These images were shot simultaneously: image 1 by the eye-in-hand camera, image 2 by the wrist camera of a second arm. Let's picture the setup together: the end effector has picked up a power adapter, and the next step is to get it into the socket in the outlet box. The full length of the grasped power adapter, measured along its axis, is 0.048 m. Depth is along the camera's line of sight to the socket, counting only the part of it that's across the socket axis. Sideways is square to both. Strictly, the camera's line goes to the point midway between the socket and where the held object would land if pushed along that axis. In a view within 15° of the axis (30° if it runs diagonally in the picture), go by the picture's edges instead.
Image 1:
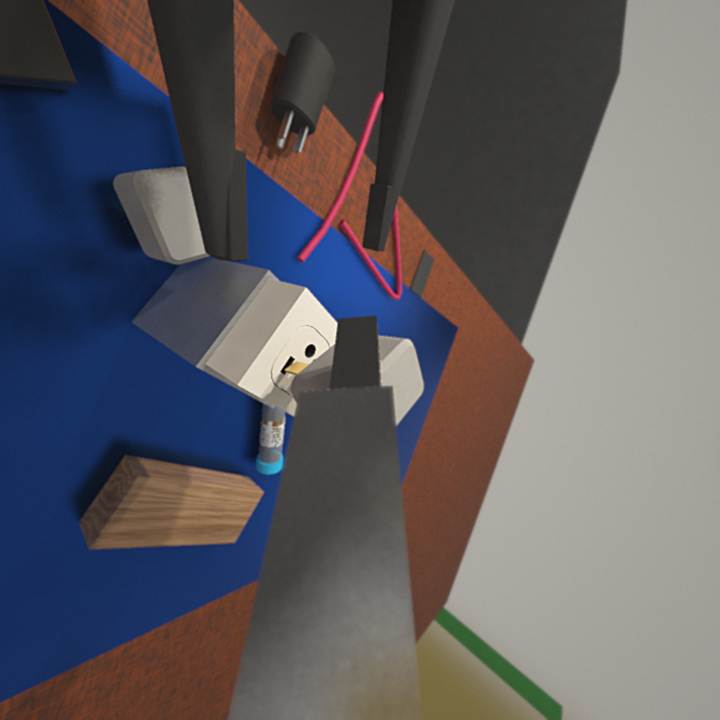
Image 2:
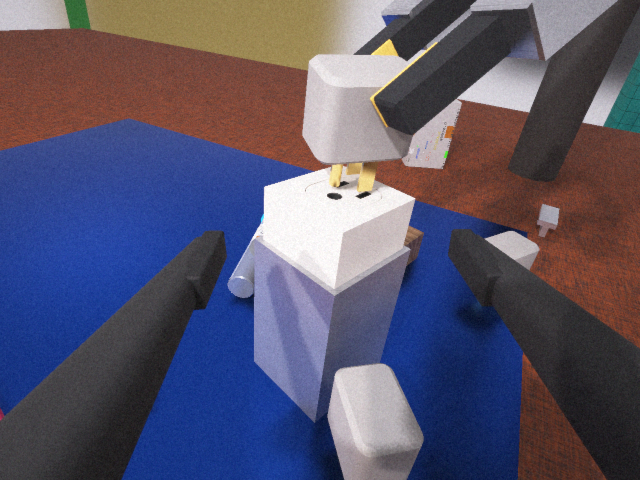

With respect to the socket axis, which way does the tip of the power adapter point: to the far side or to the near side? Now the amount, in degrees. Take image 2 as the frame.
far side, 9 degrees

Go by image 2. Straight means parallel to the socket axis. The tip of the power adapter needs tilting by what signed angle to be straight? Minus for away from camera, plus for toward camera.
+9°

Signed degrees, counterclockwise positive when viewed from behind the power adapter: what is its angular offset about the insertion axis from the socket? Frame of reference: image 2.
-26

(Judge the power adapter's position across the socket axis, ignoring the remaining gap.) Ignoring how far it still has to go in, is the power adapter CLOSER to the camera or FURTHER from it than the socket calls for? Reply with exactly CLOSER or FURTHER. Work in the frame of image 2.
FURTHER

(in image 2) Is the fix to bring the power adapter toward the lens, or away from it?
Toward the lens, 3.5 mm.

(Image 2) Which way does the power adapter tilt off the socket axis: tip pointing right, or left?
left
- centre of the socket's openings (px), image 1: [303, 362]
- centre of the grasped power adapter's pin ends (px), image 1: [305, 371]
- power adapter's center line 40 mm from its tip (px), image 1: [376, 390]
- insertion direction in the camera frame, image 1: [-0.76, -0.28, 0.59]
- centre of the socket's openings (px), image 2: [344, 192]
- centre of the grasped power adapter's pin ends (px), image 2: [347, 183]
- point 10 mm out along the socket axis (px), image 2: [347, 170]
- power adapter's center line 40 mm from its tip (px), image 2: [365, 89]
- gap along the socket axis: 2.8 mm
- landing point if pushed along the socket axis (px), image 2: [346, 189]
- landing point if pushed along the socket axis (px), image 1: [301, 369]
